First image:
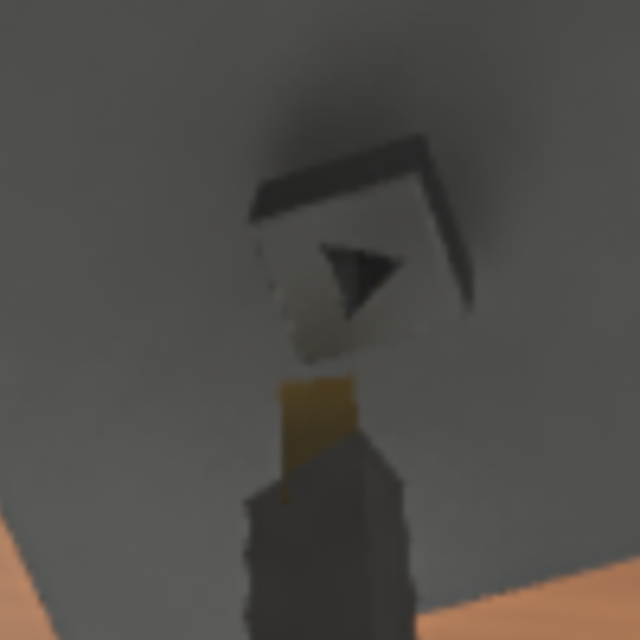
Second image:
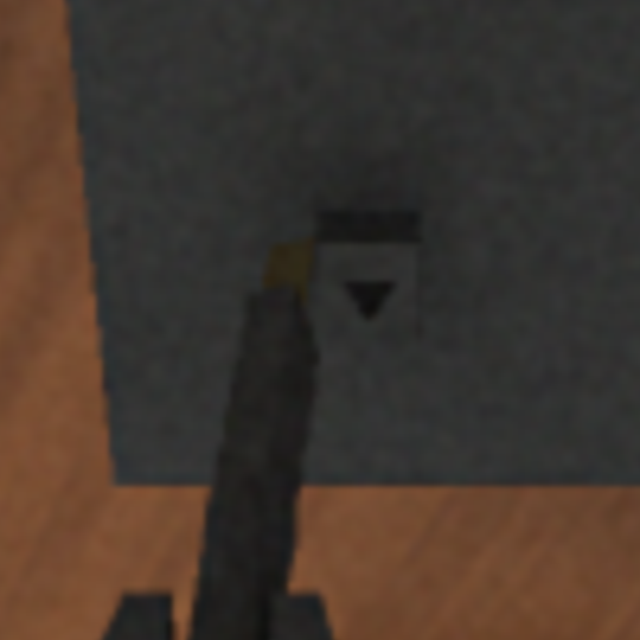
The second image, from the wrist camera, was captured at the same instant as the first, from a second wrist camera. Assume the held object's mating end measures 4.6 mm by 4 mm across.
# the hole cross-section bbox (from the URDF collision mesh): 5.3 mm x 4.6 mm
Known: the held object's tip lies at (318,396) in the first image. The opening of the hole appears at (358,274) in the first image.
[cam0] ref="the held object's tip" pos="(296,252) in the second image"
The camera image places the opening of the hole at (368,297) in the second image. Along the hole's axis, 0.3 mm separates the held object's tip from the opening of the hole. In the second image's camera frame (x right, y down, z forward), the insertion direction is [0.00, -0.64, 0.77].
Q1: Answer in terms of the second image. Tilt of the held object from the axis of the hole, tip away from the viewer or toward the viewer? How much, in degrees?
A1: 6° toward

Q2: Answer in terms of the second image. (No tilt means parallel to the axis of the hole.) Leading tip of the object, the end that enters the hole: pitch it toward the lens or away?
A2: Away
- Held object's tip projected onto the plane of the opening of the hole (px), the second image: (296,250)
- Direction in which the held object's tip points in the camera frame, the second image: [0.08, -0.72, 0.69]
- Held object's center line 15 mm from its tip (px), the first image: (326,523)

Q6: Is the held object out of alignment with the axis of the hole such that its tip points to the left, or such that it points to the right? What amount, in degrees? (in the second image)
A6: 4° right

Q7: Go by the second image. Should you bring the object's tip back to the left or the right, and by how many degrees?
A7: The left, 4°

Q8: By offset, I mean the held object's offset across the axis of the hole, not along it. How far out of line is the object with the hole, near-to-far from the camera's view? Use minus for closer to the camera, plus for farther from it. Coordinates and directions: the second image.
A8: -5.0 mm

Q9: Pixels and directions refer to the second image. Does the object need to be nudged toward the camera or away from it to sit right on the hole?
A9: Away from it
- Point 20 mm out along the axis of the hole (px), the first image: (329,423)
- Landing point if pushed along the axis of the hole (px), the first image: (319,394)
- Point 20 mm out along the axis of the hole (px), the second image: (370,409)
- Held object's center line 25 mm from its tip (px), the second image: (269,416)

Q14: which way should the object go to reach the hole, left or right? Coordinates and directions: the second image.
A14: right

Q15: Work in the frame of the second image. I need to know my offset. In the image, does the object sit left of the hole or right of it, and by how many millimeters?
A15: Left of it, 7.0 mm
